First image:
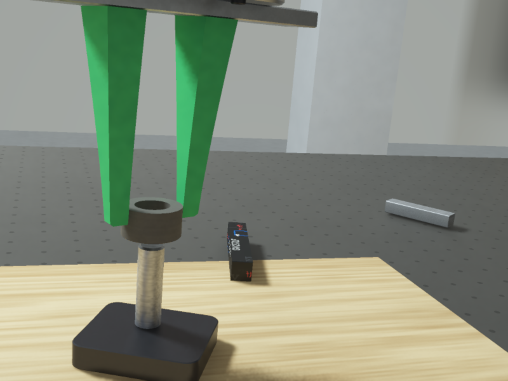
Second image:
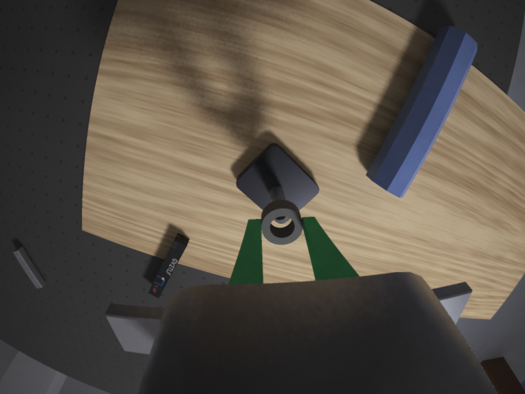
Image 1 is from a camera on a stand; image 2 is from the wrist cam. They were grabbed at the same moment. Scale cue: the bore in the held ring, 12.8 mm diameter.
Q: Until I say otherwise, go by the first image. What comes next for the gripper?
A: It's lined up and straight, so guide it straight on.
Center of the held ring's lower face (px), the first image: (151, 234)
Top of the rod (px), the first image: (151, 244)
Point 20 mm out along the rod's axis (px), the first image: (154, 191)
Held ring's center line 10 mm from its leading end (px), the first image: (152, 207)
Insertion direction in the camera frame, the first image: [-0.08, 0.97, 0.23]
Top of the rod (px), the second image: (280, 213)
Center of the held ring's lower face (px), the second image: (280, 217)
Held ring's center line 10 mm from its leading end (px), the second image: (282, 226)
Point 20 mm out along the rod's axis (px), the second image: (282, 231)
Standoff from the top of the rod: 3.7 mm
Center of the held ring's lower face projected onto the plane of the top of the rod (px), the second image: (280, 214)
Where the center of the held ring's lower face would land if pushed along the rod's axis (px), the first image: (150, 244)
